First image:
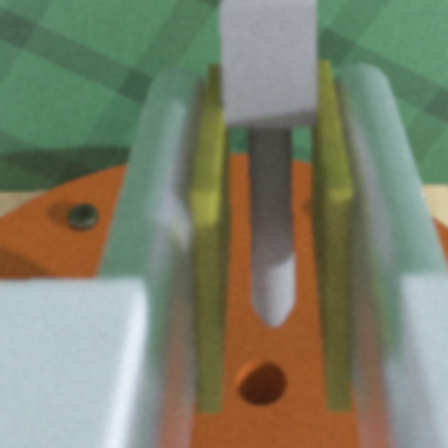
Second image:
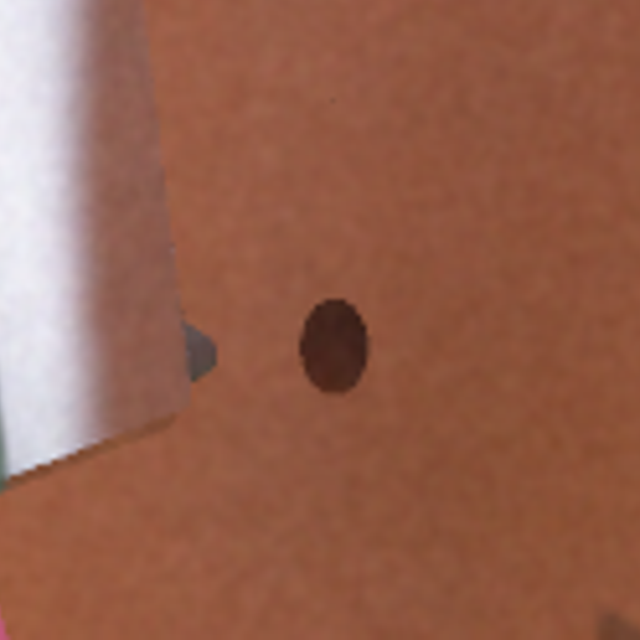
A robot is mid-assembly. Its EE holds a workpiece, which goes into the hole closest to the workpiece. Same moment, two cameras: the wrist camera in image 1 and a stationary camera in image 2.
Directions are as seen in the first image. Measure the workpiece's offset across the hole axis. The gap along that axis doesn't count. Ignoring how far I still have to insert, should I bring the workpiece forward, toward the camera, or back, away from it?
I should bring it forward.
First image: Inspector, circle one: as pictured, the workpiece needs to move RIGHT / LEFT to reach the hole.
Left
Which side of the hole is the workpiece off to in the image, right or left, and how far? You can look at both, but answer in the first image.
Right, 1 mm
